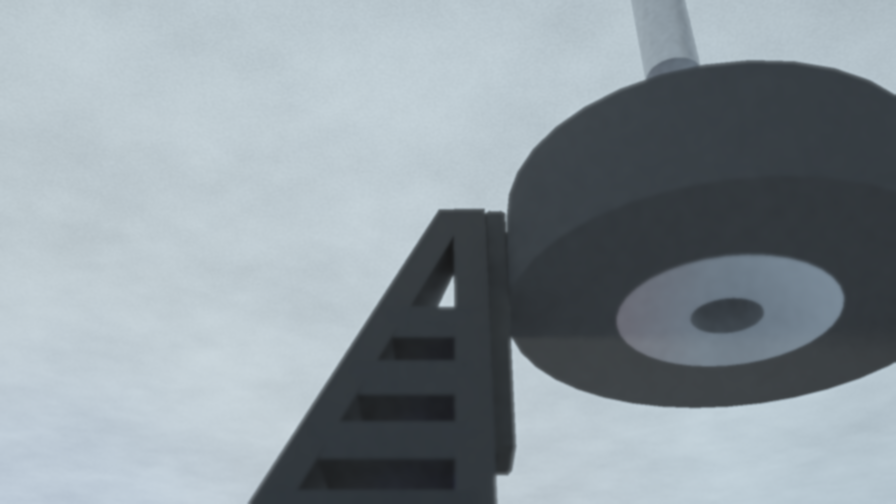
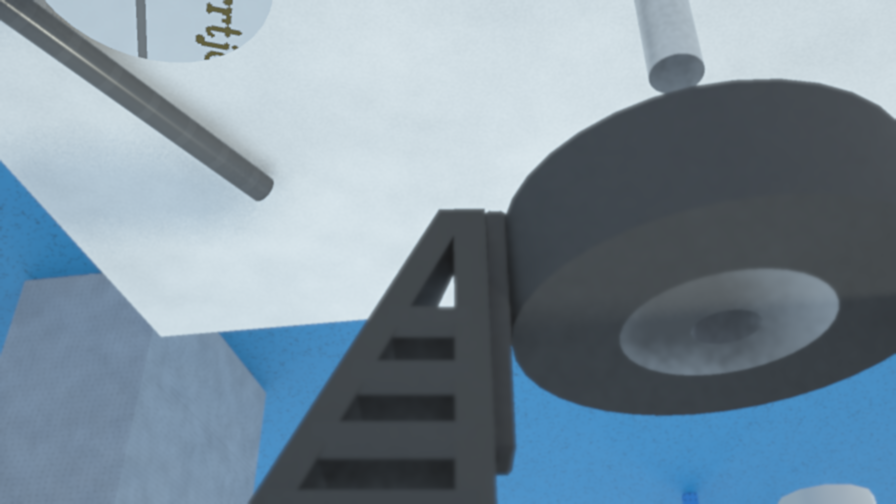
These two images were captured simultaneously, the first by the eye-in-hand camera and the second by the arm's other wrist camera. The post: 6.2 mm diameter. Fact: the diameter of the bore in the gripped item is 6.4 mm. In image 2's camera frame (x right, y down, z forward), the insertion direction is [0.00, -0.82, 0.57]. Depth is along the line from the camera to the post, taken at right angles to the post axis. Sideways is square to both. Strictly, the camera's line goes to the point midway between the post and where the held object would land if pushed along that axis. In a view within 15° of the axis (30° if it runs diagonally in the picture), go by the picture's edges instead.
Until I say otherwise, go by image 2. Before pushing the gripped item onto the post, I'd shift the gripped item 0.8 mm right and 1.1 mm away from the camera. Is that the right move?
Not yet. That move goes the wrong way. Tilt the gripped item's rear end 2° left, pivoting on its leading end. Shift the gripped item 0.8 mm right and 1.1 mm toward the camera. Then push it straight on.
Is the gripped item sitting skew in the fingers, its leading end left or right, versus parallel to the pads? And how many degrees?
2° left
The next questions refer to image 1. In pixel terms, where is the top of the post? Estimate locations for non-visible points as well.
[673, 78]
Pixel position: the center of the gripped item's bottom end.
[708, 205]
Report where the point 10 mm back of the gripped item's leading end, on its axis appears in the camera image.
[722, 291]
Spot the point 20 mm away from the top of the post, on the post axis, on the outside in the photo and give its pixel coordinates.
[703, 221]
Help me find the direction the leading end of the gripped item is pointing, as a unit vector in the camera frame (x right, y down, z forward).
[0.04, -0.82, 0.57]
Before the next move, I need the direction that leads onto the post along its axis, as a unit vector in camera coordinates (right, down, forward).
[0.00, -0.82, 0.57]
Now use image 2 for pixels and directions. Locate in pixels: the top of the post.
[676, 74]
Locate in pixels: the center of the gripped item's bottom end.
[698, 217]
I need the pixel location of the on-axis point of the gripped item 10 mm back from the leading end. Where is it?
[720, 302]
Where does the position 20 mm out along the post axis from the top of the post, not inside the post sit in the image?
[706, 217]
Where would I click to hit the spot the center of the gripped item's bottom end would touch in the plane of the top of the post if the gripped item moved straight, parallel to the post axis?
[671, 82]
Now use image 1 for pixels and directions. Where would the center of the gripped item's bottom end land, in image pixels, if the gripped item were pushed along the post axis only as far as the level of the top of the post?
[679, 69]
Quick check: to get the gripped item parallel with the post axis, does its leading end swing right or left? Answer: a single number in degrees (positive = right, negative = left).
-2
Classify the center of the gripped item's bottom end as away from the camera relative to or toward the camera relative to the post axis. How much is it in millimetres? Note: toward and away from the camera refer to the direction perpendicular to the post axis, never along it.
1.1 mm toward
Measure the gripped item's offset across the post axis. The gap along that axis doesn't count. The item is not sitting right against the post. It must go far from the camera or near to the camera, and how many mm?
Far from the camera, by 1.1 mm.
